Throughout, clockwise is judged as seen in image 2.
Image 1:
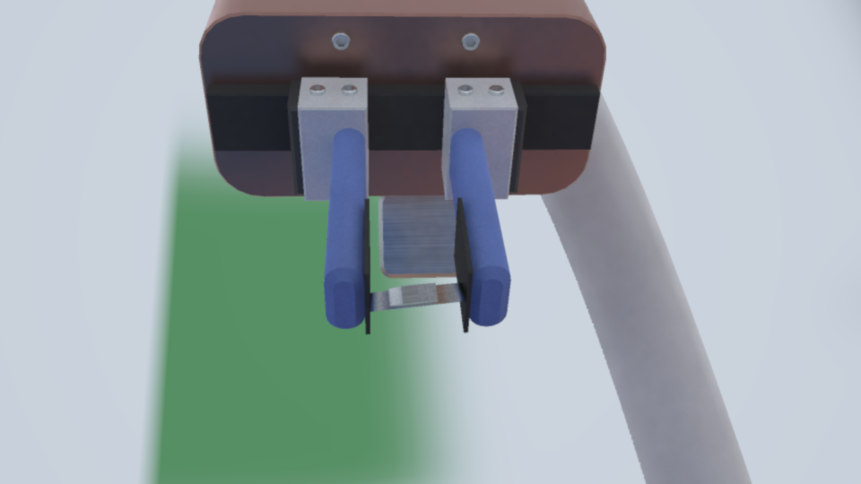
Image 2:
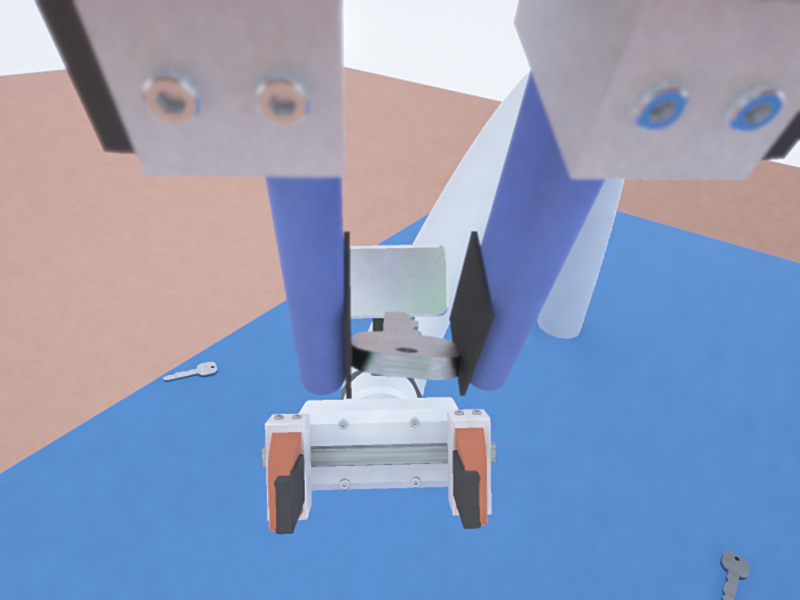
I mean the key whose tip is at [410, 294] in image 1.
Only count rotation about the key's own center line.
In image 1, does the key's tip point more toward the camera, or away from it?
Toward
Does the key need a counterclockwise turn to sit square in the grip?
Yes
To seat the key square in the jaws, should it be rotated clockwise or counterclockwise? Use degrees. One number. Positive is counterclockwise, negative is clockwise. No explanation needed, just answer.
5.5
